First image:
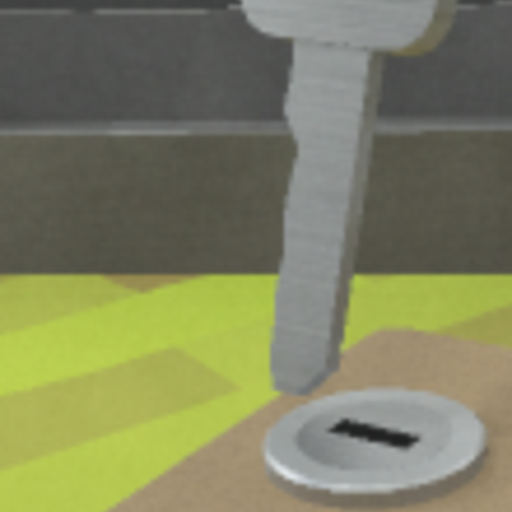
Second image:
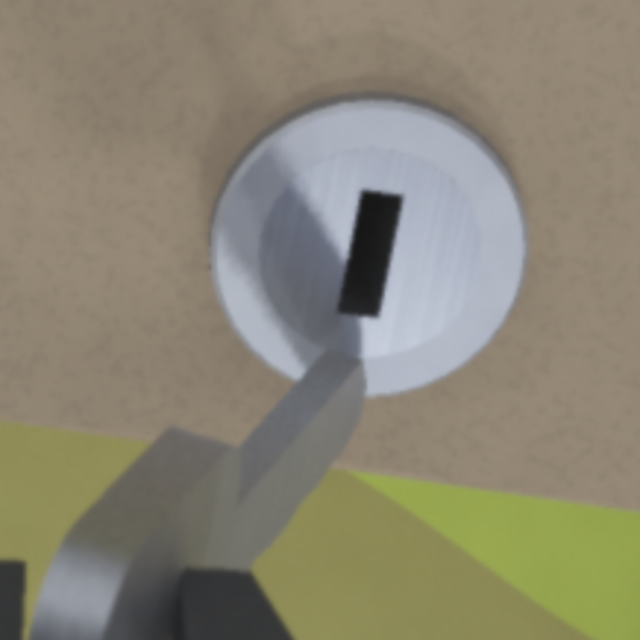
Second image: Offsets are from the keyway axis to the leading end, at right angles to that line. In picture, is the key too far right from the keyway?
No
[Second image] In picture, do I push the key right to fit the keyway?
Yes
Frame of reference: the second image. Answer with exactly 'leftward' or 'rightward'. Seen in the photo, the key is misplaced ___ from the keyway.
leftward
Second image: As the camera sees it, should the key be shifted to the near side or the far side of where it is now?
the near side
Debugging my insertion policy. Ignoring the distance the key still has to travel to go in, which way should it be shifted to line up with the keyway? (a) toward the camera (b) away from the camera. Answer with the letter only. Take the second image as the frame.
a
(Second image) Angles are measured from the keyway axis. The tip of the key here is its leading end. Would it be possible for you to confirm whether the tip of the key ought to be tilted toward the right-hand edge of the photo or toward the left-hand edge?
It ought to be tilted toward the left-hand edge.
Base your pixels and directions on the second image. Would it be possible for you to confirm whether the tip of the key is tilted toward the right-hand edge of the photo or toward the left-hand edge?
It is tilted toward the right-hand edge.
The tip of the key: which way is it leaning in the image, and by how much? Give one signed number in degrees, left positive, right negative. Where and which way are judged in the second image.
-20°
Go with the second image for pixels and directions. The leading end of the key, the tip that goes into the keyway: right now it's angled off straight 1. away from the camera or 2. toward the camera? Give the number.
1
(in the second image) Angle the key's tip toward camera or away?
toward
